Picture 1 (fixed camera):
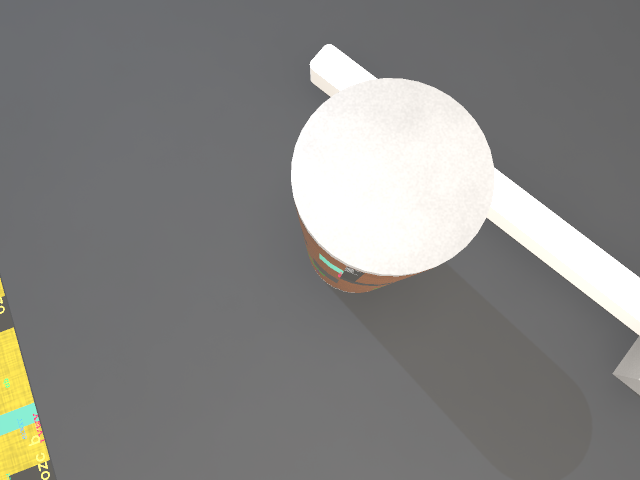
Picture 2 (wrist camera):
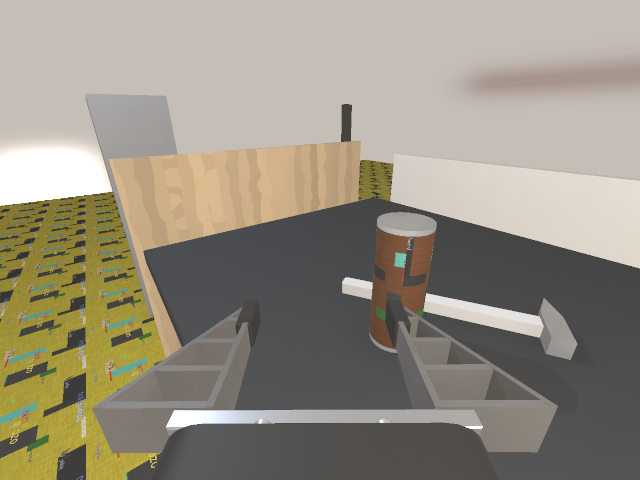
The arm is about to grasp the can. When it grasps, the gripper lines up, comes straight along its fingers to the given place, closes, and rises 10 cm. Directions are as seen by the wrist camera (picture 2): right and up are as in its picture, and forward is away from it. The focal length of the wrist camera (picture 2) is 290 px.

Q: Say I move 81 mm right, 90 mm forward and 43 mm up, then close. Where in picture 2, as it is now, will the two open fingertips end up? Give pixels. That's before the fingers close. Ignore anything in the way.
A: [382, 231] and [459, 230]

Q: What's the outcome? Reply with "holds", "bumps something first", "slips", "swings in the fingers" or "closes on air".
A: closes on air

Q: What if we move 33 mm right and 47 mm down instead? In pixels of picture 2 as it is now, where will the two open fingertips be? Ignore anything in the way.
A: [325, 404] and [451, 404]

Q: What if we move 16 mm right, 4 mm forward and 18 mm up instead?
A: [293, 274] and [415, 273]

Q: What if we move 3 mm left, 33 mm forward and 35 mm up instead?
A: [265, 241] and [368, 240]

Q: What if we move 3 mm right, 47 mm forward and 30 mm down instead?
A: [279, 339] and [374, 339]

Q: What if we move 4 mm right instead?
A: [267, 311] and [393, 310]

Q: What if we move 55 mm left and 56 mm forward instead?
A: [197, 291] and [288, 291]

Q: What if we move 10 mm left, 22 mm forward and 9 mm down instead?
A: [250, 318] and [359, 317]

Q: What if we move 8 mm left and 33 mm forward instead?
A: [258, 298] and [361, 297]
